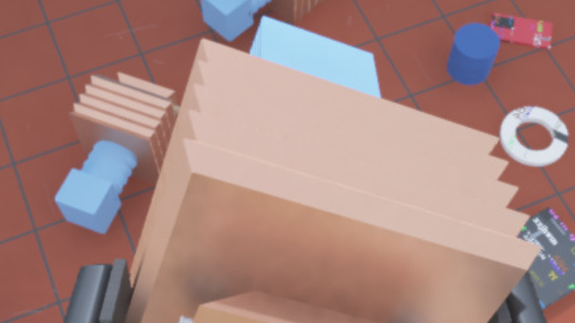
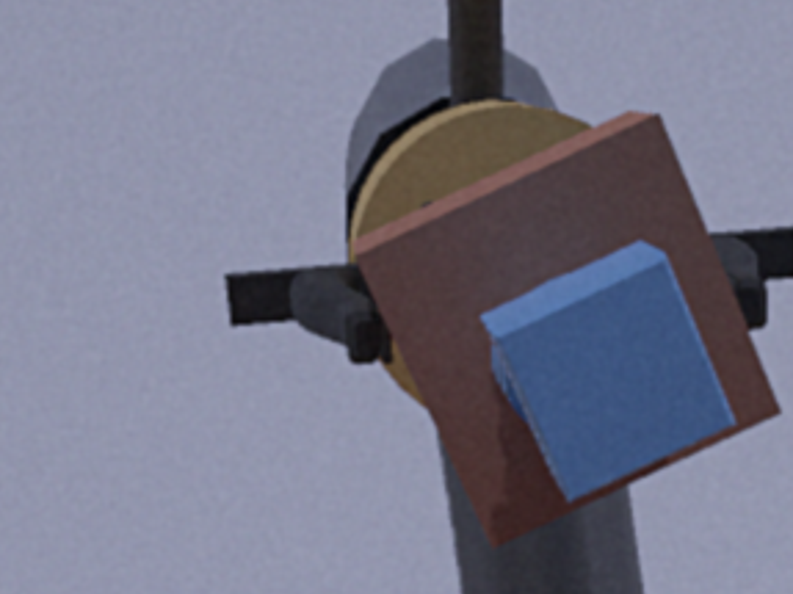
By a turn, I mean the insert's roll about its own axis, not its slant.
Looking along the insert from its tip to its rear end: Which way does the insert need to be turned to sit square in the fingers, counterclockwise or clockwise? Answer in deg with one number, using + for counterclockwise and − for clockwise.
-20
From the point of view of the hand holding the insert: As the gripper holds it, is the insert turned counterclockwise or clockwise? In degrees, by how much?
Clockwise, 20°
